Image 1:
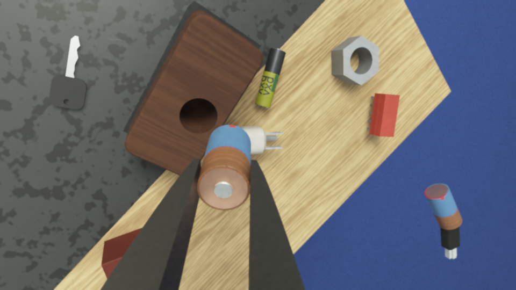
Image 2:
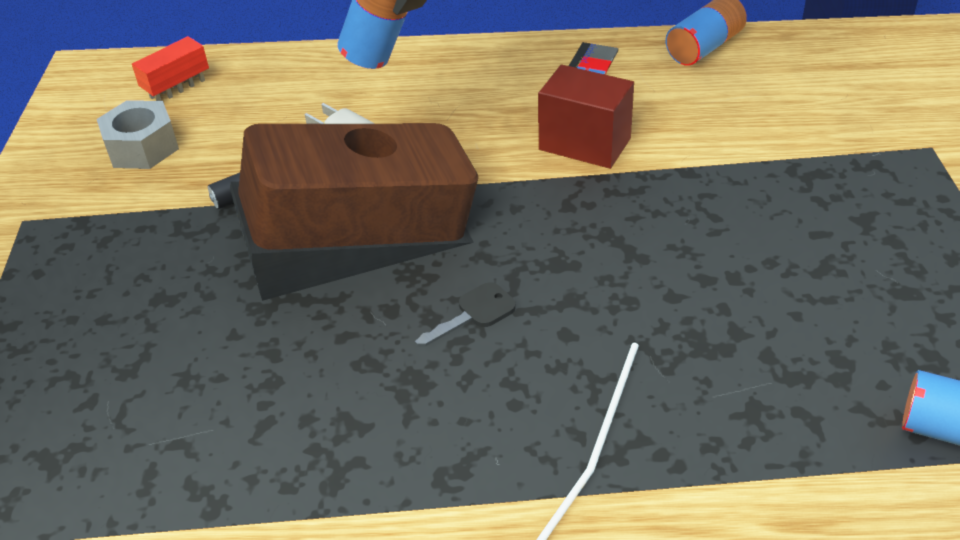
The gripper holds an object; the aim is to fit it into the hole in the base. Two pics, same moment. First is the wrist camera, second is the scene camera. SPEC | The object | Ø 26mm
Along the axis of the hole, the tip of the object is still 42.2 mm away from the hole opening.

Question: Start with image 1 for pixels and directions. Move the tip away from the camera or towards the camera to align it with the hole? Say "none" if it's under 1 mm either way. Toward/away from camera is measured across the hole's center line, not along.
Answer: Towards
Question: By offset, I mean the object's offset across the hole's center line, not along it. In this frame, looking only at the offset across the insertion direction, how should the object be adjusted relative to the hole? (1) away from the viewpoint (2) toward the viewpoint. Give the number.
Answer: 2
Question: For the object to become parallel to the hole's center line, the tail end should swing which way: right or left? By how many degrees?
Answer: Right, 11 deg
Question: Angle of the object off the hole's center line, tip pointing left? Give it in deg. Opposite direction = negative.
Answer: -11
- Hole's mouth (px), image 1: [198, 116]
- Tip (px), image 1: [229, 143]
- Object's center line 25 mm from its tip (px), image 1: [227, 163]
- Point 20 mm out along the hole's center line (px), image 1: [200, 127]
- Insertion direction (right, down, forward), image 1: [-0.20, -0.43, 0.88]
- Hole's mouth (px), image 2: [370, 142]
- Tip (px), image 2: [362, 52]
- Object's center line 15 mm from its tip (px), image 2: [372, 27]
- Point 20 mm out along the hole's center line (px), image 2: [376, 108]
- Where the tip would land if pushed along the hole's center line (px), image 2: [350, 125]
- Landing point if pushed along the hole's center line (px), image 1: [222, 119]
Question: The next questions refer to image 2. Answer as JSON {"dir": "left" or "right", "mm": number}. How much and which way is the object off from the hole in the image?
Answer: {"dir": "left", "mm": 11.2}
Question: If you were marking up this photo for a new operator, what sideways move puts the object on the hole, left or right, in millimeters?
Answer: Right, 11.2 mm
